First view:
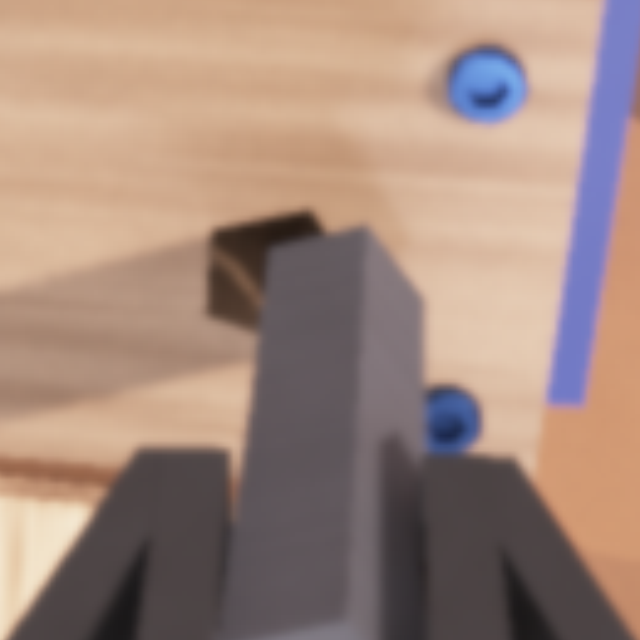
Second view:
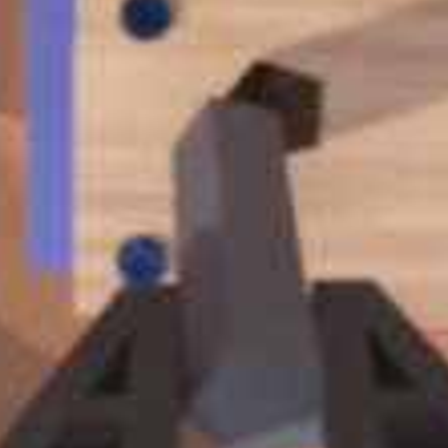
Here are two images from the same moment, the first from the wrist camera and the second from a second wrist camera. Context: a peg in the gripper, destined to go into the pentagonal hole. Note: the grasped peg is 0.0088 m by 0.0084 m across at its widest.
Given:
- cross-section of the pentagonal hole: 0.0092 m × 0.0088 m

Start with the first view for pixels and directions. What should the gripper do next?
Swing the peg's tail end 3° farther from the camera, pivoting on its leading end. Twist it 4° clockwise, as seen from its tail end. Shift the peg 3 mm left and 1 mm farther from the camera. Then guide it straight in.
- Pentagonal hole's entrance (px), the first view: (277, 278)
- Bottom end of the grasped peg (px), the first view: (339, 296)
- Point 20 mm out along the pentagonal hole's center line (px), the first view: (267, 484)
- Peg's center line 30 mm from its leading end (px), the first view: (316, 617)
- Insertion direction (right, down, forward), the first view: [0.10, -0.44, 0.89]
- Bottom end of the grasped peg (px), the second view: (230, 145)
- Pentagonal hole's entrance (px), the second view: (272, 112)
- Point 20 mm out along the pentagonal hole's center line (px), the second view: (282, 218)
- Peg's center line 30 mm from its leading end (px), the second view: (253, 353)
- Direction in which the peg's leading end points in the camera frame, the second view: [0.04, -0.37, 0.93]
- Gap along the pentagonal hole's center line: 4 mm
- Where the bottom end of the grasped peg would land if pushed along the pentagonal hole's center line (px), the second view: (230, 127)
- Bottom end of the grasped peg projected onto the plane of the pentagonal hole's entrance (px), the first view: (339, 261)
